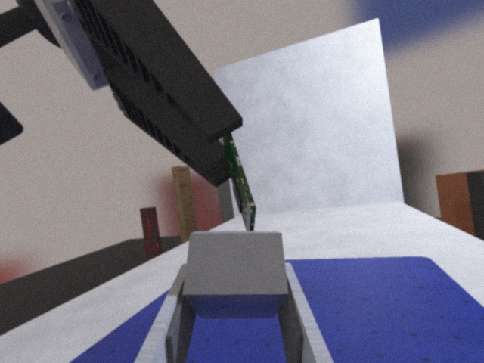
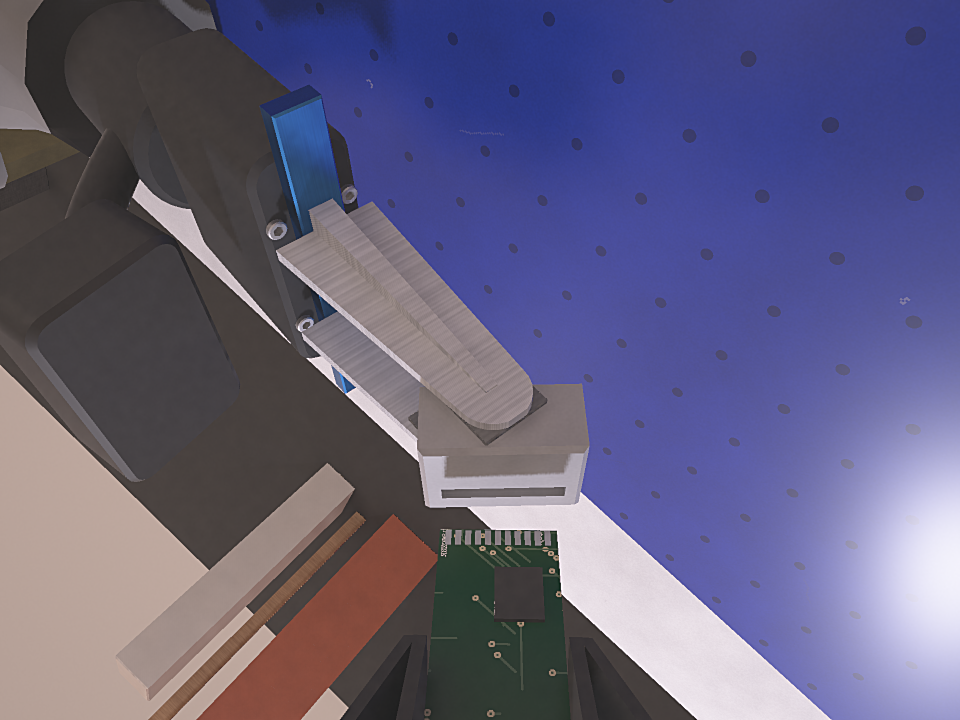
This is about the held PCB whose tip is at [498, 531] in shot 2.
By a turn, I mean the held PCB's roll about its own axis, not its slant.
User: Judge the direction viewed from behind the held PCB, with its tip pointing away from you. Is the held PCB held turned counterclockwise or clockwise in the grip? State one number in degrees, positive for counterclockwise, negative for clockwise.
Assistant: 0

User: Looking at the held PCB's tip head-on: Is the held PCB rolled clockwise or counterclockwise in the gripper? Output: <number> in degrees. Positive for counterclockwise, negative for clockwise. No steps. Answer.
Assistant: 0

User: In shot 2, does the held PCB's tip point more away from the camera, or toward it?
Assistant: Away

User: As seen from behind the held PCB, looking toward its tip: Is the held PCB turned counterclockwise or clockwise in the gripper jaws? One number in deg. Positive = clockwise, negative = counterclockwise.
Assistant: 0
